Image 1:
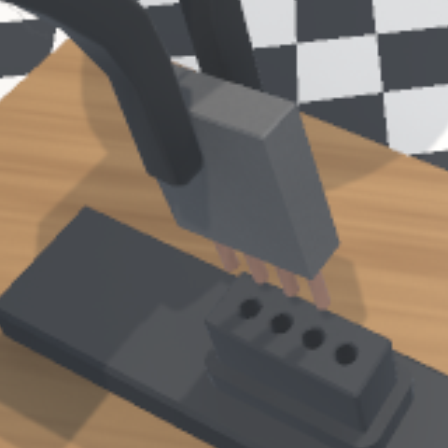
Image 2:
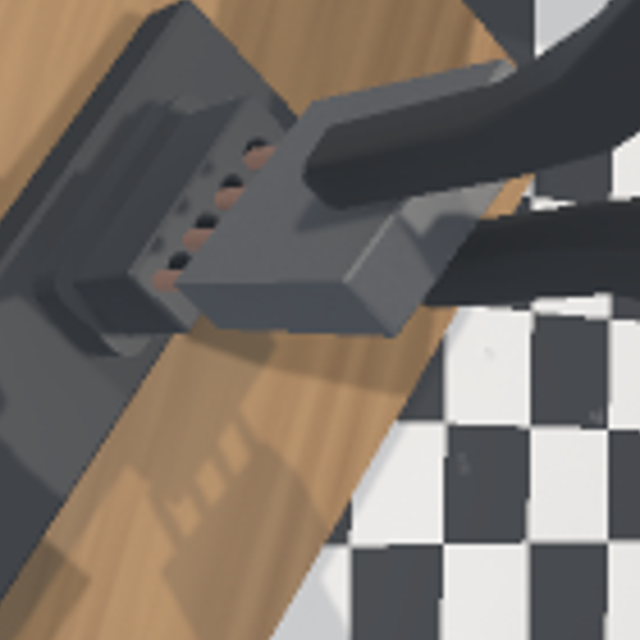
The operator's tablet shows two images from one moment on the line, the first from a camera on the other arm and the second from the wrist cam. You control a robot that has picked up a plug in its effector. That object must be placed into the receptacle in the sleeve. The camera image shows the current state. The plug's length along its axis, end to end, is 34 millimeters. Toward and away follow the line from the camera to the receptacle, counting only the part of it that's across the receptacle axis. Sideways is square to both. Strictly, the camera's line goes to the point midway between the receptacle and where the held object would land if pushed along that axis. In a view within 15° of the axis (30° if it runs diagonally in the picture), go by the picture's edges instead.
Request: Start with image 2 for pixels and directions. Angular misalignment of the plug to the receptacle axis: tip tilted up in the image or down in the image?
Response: up

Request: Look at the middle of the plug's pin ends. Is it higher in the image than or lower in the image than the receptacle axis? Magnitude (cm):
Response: lower, 0.06 cm

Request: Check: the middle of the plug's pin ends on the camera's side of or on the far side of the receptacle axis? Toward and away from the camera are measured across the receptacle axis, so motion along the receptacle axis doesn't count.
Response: camera's side

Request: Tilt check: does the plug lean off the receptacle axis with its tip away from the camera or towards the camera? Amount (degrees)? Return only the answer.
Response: away, 7°

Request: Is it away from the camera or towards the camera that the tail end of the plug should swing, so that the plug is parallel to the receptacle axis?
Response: away
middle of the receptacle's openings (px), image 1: x=296, y=330
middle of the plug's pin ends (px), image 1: x=276, y=283
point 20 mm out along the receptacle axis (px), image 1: x=271, y=244
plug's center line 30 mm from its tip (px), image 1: x=214, y=122
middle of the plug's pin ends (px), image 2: x=208, y=219
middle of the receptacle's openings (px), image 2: x=221, y=211
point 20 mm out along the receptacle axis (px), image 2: x=362, y=182
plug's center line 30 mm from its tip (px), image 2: x=413, y=199
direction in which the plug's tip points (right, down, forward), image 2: [-0.36, -0.05, 0.93]
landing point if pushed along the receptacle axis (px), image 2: x=181, y=224
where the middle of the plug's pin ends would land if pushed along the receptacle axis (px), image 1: x=281, y=301
